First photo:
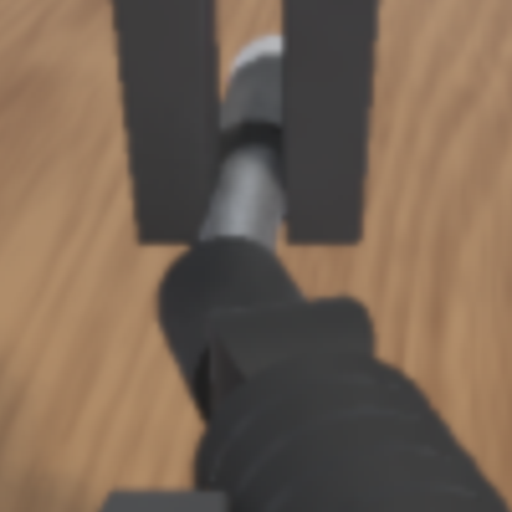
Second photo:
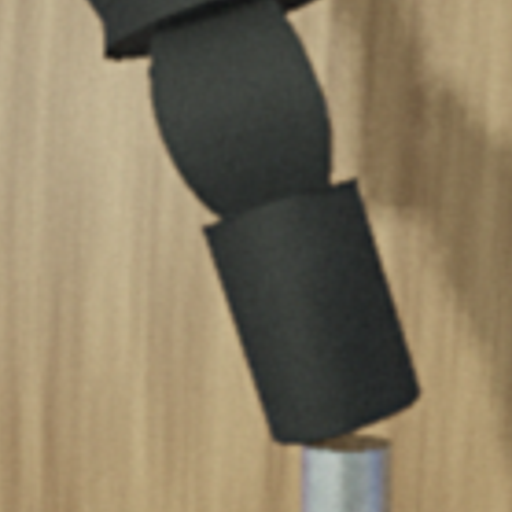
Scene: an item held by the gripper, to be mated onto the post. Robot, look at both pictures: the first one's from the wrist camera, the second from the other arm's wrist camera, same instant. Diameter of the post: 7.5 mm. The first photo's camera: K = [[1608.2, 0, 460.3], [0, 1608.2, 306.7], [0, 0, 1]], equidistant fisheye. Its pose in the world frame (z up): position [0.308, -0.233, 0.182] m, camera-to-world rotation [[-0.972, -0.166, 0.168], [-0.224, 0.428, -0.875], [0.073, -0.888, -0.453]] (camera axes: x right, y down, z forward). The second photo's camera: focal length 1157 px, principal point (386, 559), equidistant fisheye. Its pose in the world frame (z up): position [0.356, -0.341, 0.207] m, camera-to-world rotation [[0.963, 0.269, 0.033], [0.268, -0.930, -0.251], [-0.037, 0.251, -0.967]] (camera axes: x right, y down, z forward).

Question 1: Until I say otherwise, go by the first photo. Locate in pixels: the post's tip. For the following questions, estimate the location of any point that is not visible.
(226, 290)

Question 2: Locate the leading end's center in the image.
(223, 300)

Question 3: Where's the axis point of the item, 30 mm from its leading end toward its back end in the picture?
(307, 448)

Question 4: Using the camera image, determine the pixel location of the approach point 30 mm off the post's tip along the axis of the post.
(187, 448)

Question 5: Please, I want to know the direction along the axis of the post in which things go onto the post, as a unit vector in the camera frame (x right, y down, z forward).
[-0.03, -0.40, 0.91]

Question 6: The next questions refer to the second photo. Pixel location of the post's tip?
(346, 442)

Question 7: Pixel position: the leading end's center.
(347, 418)

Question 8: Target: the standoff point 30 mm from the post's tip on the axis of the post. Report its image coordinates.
(350, 67)

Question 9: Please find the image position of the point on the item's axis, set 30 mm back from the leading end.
(232, 60)

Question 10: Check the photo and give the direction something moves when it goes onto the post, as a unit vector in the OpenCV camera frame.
[-0.01, 0.95, 0.31]

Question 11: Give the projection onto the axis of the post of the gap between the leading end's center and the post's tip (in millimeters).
2.0 mm

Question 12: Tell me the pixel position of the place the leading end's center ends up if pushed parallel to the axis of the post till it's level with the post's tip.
(347, 442)

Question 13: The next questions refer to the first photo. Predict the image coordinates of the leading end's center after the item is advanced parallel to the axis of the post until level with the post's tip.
(225, 291)

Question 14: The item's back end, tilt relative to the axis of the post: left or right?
Right

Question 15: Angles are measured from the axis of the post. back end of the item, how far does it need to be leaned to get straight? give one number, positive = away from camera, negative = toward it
+5.7°

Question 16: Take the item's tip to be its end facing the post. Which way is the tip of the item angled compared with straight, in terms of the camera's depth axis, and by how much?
Away from the camera, 5.7°

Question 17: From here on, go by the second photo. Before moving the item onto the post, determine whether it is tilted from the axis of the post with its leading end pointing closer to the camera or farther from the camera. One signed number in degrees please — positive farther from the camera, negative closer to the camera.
0.6
